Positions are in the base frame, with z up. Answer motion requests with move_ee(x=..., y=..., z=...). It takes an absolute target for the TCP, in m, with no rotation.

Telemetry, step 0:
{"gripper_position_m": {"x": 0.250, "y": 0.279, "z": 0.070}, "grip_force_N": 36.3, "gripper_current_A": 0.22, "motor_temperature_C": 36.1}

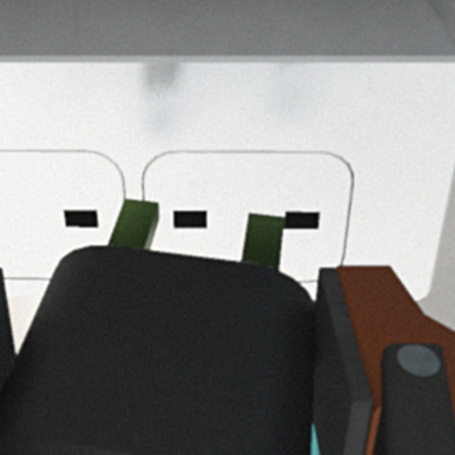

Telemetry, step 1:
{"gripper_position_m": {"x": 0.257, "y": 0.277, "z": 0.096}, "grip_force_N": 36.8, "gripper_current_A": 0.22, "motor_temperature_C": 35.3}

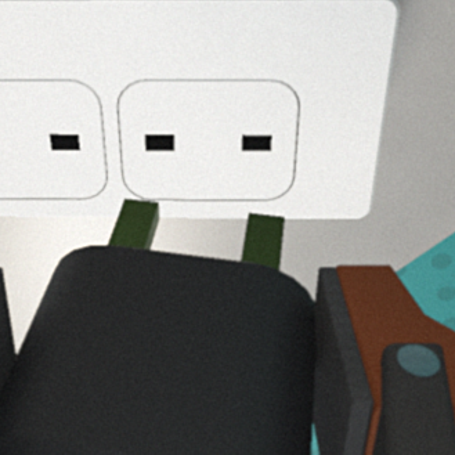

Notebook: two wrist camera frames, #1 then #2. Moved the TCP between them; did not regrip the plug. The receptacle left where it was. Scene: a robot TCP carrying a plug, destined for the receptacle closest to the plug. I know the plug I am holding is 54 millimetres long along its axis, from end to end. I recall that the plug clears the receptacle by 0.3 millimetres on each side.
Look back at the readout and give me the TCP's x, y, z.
{"x": 0.257, "y": 0.277, "z": 0.096}
